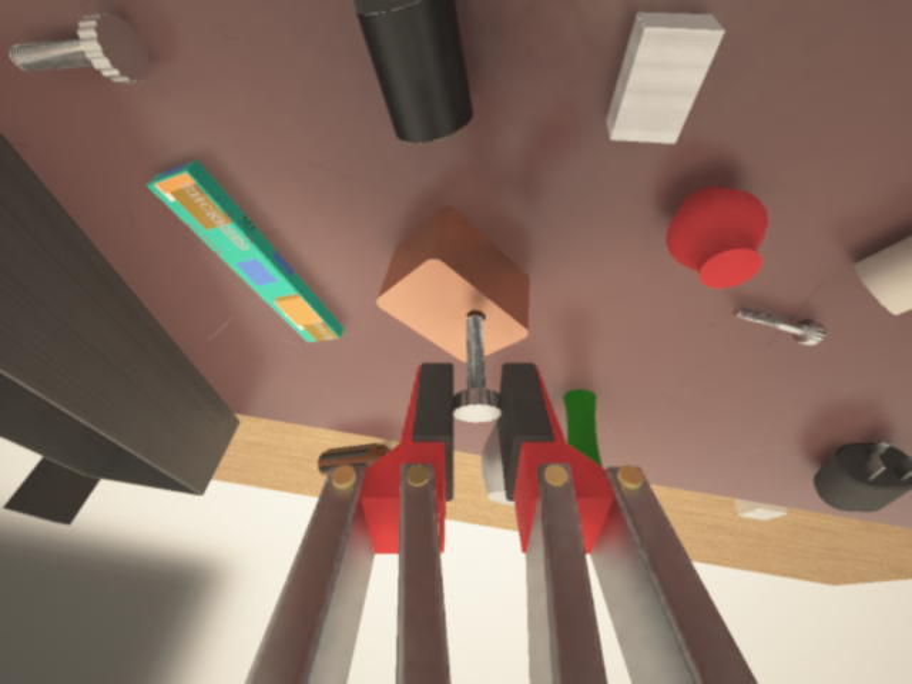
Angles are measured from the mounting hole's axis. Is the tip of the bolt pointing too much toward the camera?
Yes
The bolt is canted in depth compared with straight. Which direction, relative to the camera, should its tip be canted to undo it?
Away from the camera
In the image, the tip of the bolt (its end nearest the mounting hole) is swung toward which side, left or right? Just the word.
left
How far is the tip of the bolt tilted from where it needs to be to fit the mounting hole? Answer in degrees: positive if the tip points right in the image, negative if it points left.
-8°
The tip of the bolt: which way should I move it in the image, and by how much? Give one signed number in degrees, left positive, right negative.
-8°
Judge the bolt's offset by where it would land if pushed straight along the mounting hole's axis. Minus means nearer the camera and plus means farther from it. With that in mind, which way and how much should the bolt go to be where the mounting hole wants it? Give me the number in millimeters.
+3 mm
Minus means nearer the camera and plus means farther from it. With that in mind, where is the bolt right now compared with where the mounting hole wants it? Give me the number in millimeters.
-3 mm
